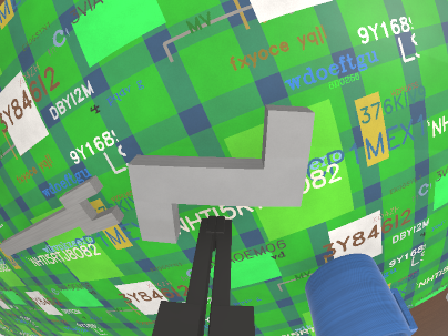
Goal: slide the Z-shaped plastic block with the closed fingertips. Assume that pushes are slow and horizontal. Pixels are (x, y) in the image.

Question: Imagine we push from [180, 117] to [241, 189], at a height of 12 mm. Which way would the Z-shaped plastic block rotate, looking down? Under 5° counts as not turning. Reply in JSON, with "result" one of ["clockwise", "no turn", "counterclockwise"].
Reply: {"result": "clockwise"}
